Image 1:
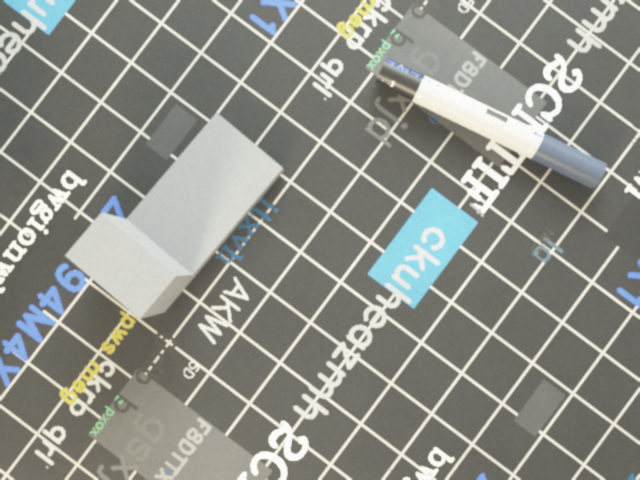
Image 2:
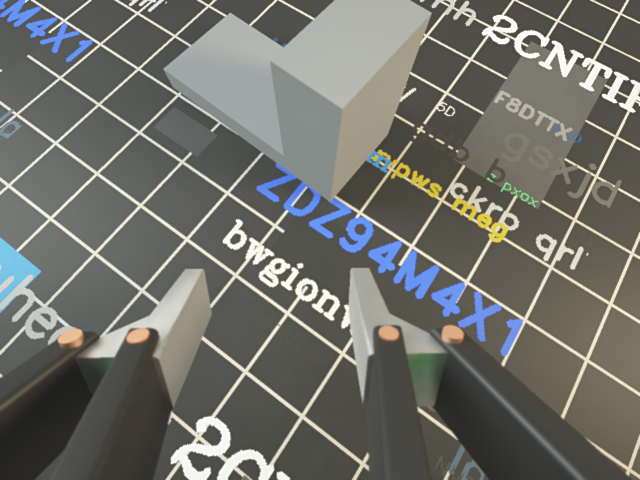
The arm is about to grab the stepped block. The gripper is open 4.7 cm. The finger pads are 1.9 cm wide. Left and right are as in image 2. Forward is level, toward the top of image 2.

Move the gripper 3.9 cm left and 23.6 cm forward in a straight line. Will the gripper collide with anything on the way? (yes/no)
yes
